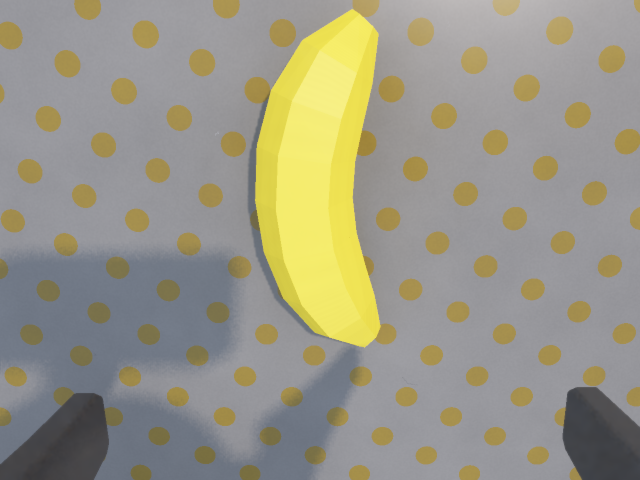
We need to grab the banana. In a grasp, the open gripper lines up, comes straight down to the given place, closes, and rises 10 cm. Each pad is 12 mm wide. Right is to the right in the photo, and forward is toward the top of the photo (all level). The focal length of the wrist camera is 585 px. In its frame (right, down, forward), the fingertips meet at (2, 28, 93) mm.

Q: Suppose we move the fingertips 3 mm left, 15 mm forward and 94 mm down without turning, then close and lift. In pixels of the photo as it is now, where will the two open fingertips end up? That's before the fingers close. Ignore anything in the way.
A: (203, 197) and (442, 193)

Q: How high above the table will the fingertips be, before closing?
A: 9 mm

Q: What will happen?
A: It's held firmly, and lifts cleanly.

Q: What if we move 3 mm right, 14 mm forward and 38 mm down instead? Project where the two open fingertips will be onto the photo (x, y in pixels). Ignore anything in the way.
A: (178, 262) and (519, 256)

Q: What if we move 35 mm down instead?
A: (164, 327) and (502, 322)
